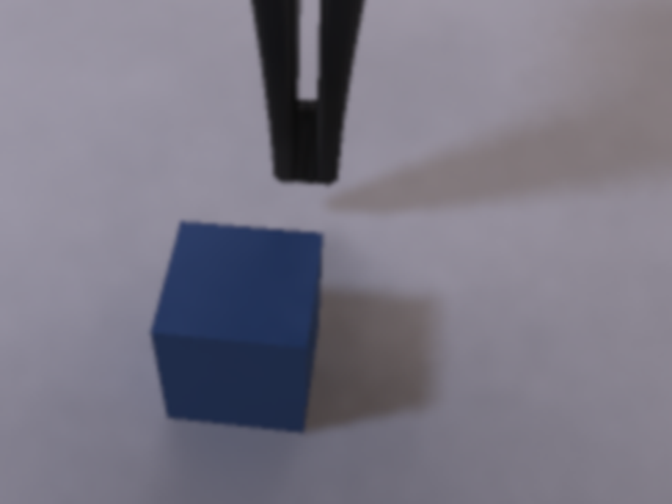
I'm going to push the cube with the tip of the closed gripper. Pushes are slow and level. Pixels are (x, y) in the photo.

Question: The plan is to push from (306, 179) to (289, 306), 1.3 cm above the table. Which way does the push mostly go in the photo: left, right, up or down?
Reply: down

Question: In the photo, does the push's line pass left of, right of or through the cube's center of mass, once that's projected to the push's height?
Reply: Right of it

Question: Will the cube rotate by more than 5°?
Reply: Yes
